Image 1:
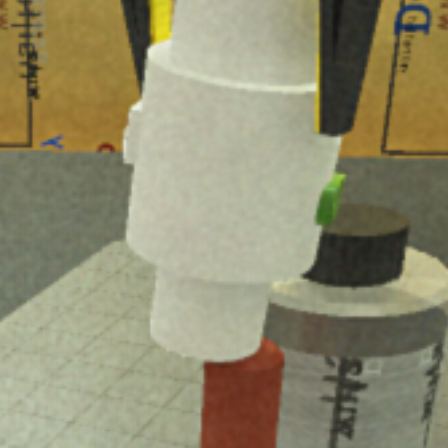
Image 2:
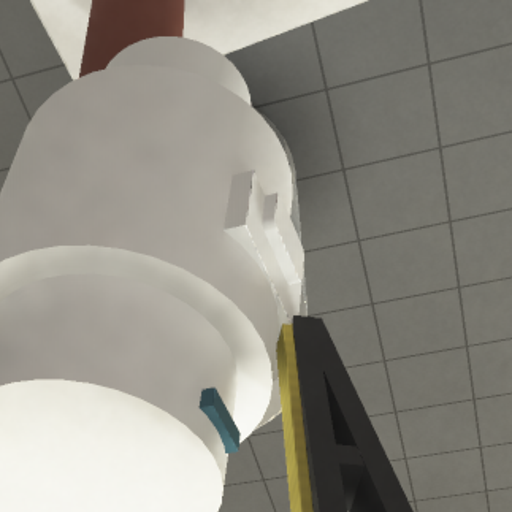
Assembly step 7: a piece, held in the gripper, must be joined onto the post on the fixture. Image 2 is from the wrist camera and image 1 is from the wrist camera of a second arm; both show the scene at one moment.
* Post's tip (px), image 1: [245, 345]
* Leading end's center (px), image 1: [204, 336]
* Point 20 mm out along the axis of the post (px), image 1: [252, 251]
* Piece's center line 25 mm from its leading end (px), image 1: [224, 220]
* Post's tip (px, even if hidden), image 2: [125, 125]
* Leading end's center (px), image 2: [173, 106]
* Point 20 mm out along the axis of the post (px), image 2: [116, 205]
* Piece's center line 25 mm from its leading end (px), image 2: [147, 211]
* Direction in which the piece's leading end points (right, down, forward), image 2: [0.17, -0.73, 0.66]
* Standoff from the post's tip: 1.4 mm
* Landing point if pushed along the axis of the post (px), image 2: [173, 101]
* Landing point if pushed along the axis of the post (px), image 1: [204, 343]

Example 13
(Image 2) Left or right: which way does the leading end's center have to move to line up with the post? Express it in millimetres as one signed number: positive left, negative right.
7.1

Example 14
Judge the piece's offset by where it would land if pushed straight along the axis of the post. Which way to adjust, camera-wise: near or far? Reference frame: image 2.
Far.

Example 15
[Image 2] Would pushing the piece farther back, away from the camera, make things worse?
No

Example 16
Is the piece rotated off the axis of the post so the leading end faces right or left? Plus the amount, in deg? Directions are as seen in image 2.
6° right

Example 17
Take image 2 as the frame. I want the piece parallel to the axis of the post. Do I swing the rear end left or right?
Right

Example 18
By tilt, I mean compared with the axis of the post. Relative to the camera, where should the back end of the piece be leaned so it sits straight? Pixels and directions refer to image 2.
Toward the camera
